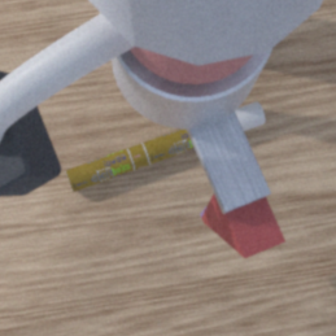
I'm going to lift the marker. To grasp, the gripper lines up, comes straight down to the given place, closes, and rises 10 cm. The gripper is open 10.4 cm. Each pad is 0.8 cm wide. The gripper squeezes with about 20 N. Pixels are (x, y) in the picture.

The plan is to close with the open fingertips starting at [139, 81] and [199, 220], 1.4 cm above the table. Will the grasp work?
No
